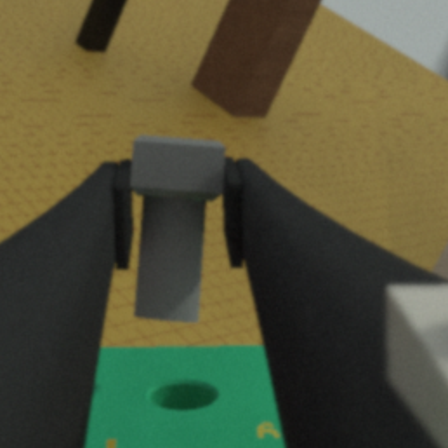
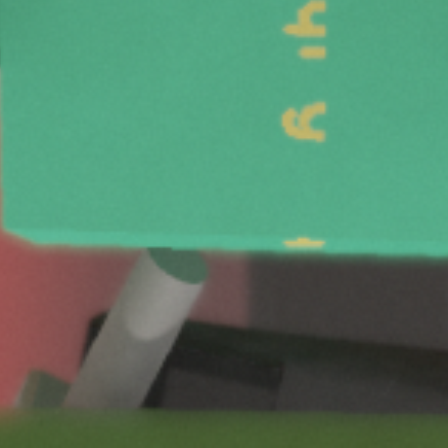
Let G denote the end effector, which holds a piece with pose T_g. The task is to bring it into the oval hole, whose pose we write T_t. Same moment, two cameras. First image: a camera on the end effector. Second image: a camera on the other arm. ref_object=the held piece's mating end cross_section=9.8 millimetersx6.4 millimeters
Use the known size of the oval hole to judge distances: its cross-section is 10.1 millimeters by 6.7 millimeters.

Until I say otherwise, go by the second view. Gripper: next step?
Tilt the piece's back end 26.9° right and 4.4° to the far side, pivoting on its leading end. Shift the piece 2.8 mm right and 2.4 mm to the near side. Then guide it straight in.

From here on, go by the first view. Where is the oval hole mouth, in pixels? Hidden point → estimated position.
(182,394)

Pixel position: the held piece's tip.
(166,318)

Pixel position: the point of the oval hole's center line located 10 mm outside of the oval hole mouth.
(181,336)

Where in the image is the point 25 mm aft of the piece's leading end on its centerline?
(177,152)

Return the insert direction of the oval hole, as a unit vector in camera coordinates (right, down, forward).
[0.04, 0.96, 0.29]

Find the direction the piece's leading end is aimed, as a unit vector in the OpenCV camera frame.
[-0.08, 0.98, -0.16]

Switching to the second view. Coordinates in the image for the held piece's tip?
(177,257)

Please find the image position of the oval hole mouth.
(208,154)

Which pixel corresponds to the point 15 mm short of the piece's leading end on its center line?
(105,396)

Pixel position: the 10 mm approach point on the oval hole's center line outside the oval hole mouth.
(208,258)

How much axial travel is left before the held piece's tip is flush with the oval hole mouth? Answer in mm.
11.1 mm

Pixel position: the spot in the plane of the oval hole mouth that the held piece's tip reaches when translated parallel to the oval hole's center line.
(177,143)

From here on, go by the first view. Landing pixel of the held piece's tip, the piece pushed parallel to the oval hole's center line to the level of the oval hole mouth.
(168,382)

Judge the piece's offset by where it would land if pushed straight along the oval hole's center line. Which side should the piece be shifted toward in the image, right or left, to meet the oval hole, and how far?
Right, 2.2 mm

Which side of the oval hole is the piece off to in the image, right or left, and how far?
Left, 2.2 mm
